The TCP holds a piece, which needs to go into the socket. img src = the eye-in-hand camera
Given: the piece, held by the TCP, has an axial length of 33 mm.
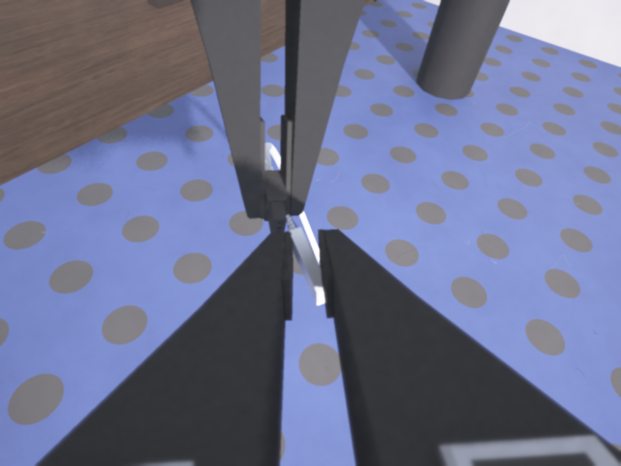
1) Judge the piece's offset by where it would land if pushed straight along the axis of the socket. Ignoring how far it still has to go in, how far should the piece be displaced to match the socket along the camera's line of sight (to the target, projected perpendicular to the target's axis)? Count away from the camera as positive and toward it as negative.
+4.3 mm

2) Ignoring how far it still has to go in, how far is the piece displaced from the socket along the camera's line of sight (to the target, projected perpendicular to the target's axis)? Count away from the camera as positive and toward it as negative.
-4.3 mm

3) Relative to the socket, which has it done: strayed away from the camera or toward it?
toward

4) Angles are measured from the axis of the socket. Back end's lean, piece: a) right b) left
a

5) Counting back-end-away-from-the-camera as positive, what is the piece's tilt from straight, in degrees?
3 degrees

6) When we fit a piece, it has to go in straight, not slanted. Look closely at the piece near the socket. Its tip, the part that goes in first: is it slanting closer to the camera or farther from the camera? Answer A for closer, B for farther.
A

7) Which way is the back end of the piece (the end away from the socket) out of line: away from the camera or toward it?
Away from the camera

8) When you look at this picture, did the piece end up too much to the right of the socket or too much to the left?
right

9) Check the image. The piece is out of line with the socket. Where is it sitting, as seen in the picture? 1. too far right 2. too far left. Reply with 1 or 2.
1

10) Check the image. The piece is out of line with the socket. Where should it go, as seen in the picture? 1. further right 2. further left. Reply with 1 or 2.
2

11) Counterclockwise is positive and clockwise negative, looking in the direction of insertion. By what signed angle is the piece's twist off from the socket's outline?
+11°

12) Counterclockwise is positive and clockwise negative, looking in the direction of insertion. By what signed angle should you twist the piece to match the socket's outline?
-11°

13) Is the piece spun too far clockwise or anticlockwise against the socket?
anticlockwise
